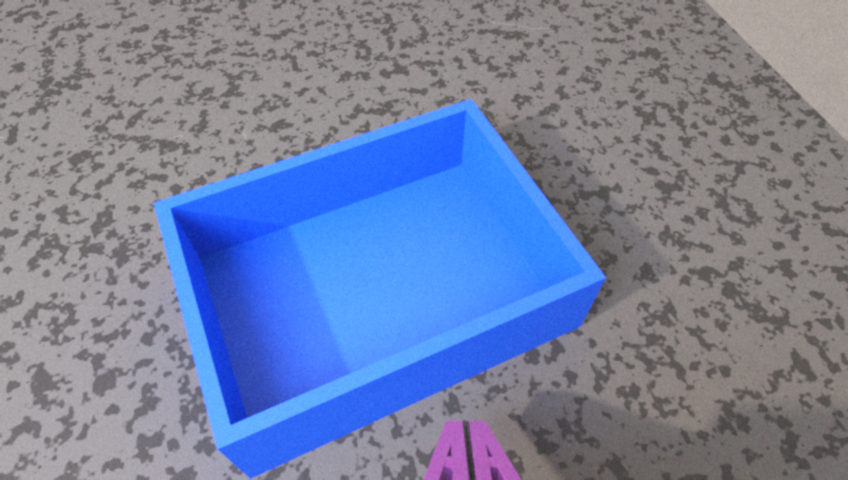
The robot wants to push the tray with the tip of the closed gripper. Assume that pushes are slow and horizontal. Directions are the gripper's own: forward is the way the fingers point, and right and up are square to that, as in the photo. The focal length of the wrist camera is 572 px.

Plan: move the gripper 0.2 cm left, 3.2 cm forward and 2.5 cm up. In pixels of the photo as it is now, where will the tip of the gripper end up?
[452, 288]

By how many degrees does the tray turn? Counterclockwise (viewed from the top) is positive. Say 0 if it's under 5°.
14

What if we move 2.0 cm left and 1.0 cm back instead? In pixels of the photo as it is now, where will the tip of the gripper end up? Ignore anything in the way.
[379, 462]

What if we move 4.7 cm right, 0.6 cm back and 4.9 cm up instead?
[706, 249]

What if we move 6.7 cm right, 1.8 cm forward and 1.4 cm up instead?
[719, 351]

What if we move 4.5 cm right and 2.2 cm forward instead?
[623, 386]

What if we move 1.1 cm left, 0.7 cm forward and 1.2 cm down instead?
[420, 456]

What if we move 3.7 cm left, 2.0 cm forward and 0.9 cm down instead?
[325, 414]

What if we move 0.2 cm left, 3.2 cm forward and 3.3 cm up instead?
[453, 257]
